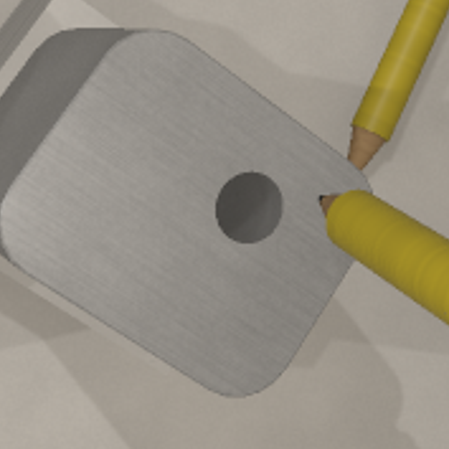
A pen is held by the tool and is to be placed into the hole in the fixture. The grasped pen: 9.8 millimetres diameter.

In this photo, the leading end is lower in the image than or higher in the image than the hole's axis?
Higher
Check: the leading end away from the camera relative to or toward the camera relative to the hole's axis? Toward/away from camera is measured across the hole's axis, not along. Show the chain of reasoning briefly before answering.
Leading end at (320, 198), hole at (249, 207)
Gap along the axis ≈ 3.4 mm
Pushed straight in, it lands at (312, 195)
Its miss has a component of 56.6 px away from the camera
Scale that way ≈ 5.59 px/mm
Offset = 56.6 / 5.59 = 10.1 mm
So: Away
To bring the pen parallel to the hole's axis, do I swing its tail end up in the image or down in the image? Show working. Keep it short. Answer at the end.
Leading end at (320, 198)
30 mm back along its center line: (398, 248)
If it were straight, that would be at (402, 220)
The difference has a component of 27.6 px down in the image
At about 6.92 px/mm, that's 27.6 / 6.92 = 4.0 mm
Its tail end leans asin(4.0 / 30) = 8° that way, so its leading end points up in the image
So: Up
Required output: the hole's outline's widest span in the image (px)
73 px
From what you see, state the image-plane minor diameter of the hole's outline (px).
66 px
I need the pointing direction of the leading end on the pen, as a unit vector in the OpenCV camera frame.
[-0.45, -0.14, 0.88]
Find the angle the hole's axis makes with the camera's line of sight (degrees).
22 degrees
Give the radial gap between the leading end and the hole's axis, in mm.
11.2 mm
